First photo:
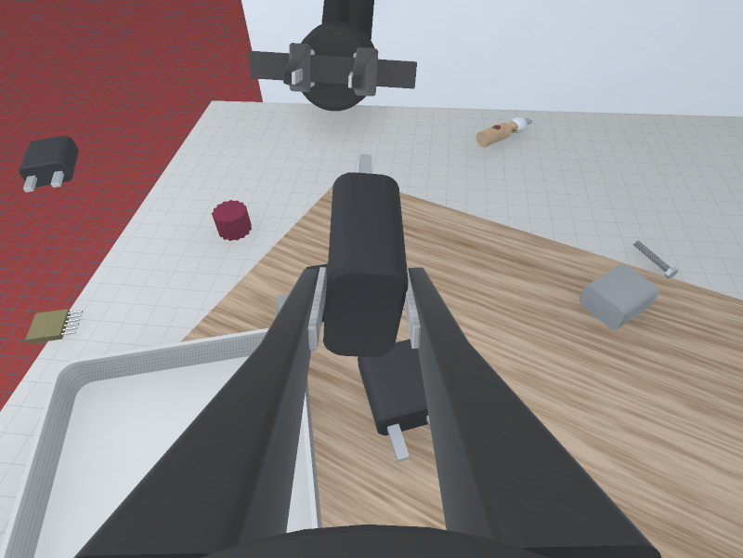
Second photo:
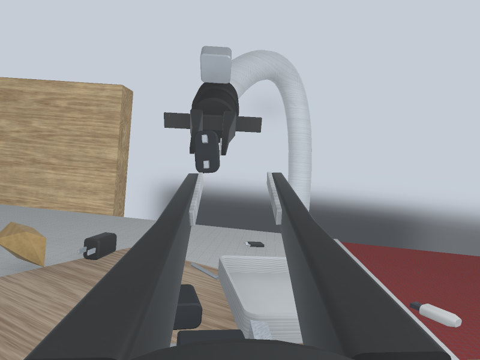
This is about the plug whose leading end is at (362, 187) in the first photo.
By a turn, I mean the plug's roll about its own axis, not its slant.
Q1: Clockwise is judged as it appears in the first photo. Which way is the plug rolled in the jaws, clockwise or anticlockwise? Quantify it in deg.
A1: 5.9 deg clockwise

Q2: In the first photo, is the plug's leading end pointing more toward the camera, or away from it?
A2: Away

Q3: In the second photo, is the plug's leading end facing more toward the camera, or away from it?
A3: Toward

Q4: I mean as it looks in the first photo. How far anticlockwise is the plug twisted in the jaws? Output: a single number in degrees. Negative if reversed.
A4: -5.9

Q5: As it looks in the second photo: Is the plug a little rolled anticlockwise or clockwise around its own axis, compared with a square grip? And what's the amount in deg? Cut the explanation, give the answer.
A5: 5.9 deg anticlockwise
